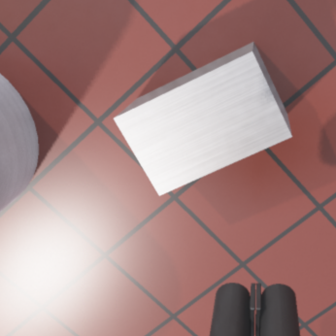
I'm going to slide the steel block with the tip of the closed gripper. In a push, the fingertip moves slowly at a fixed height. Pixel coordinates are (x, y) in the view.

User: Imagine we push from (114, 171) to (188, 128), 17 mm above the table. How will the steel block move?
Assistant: It slides along with almost no turn.
